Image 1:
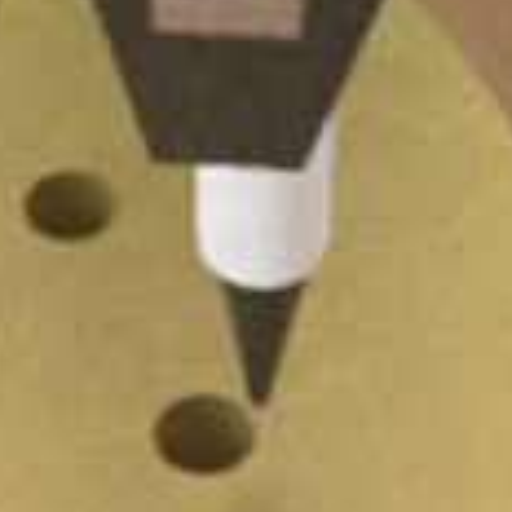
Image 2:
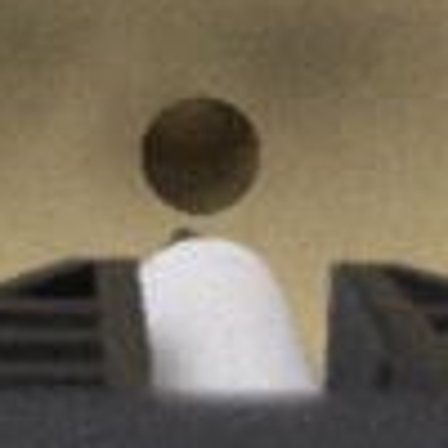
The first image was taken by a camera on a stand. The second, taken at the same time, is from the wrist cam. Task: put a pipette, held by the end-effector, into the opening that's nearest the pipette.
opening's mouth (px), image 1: (204,434)
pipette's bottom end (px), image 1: (259,400)
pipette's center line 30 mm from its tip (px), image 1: (264,202)
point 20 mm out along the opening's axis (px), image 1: (202,312)
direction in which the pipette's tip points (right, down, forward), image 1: [0.01, 0.62, 0.78]
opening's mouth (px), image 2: (200,156)
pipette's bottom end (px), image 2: (183,239)
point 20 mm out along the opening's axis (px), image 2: (219,200)
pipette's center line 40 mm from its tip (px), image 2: (221,378)
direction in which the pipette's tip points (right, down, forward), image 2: [0.02, -0.27, 0.96]
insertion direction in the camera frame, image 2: [0.02, -0.26, 0.97]
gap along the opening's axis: 8.7 mm
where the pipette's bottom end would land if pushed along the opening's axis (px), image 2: (177,218)
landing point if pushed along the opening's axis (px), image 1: (258,451)

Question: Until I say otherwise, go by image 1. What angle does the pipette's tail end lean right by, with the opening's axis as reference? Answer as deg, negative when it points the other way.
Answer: 0.6

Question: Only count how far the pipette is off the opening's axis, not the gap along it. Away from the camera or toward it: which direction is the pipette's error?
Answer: Toward the camera.

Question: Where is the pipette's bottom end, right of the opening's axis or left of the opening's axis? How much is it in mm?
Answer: right, 5.7 mm

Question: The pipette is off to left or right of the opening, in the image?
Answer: Right

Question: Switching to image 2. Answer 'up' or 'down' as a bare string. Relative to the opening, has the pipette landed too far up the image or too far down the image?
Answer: down

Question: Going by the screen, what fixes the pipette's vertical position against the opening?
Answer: Bring it higher
